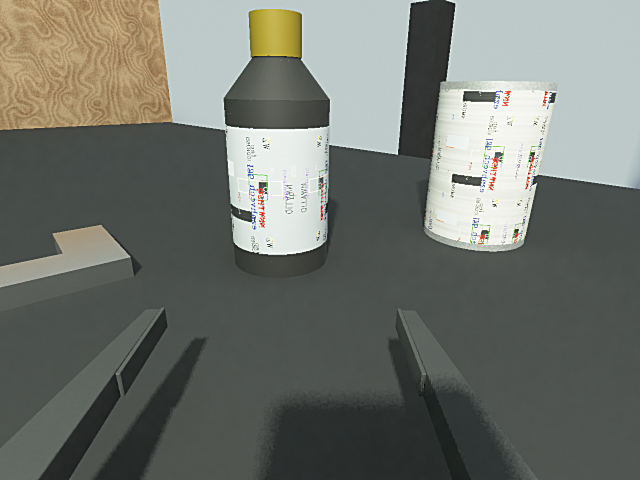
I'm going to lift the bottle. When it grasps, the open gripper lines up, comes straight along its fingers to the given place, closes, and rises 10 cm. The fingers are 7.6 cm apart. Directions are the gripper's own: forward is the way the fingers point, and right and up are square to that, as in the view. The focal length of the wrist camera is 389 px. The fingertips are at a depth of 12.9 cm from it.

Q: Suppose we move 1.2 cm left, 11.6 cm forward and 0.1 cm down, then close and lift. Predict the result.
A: It's held firmly, and lifts cleanly.

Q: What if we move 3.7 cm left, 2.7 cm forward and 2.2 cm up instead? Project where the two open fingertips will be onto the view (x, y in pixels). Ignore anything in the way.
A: [84, 227] and [289, 228]

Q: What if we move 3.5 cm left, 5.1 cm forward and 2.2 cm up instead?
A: [120, 207] and [297, 209]
